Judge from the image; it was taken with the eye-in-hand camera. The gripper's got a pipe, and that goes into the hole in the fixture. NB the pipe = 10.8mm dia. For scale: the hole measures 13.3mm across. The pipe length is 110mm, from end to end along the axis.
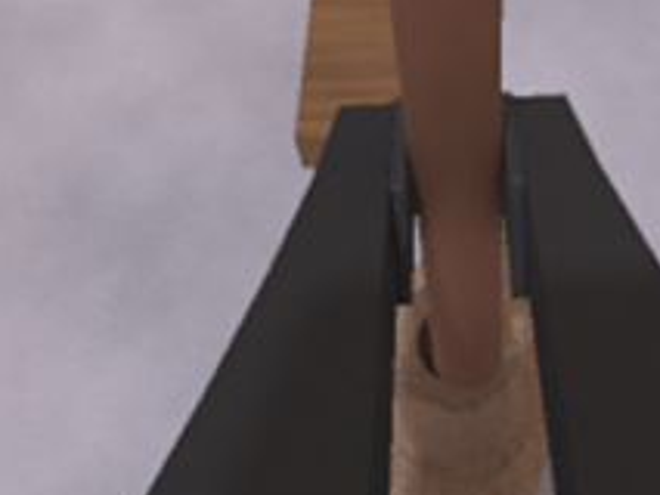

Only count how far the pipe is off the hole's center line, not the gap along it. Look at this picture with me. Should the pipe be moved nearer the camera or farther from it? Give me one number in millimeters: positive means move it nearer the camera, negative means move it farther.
-3.5 mm
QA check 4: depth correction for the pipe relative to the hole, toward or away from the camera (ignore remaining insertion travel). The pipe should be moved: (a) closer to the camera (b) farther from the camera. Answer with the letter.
b
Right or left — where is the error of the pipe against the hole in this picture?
Right
